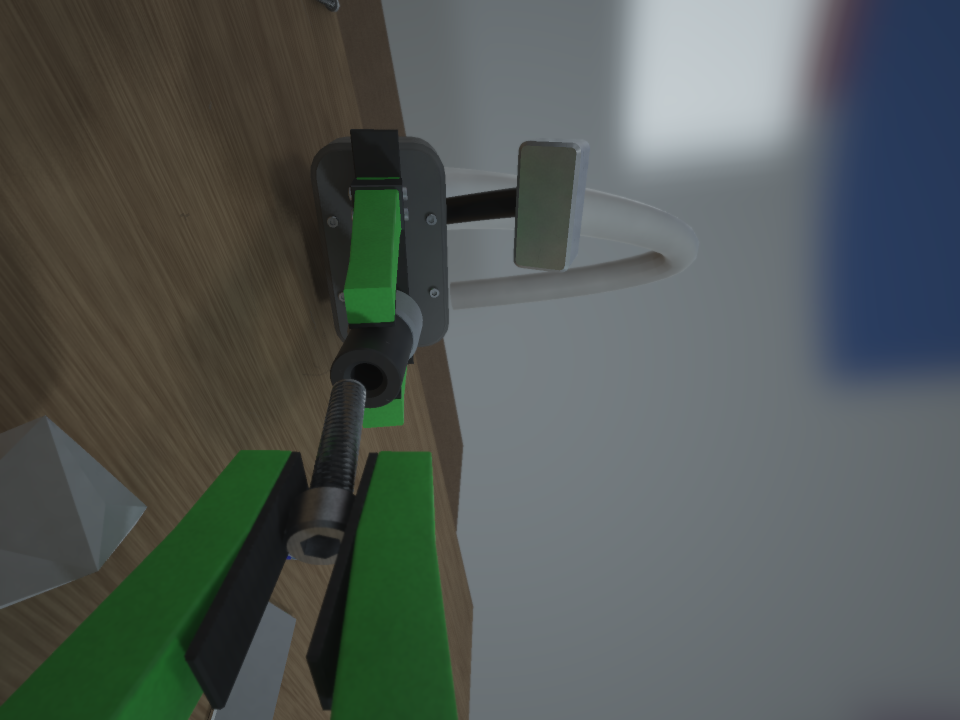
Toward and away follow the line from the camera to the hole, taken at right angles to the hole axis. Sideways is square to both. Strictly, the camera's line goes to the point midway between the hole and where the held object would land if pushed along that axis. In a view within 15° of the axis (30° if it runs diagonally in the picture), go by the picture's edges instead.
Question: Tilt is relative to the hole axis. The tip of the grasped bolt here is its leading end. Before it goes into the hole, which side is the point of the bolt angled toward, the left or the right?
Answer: It's angled toward the left.
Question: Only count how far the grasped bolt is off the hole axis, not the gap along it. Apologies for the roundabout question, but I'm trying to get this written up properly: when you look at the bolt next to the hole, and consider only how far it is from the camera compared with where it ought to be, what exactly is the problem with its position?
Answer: It's too close to the camera
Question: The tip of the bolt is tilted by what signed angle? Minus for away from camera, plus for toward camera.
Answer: +3.4°
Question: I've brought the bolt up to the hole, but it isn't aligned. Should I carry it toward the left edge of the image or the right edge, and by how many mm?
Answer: The right edge, 2.6 mm
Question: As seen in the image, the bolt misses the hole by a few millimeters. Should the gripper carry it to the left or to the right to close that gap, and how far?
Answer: To the right, 2.6 mm
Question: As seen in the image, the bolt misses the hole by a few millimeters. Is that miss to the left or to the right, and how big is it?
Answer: To the left, 2.6 mm
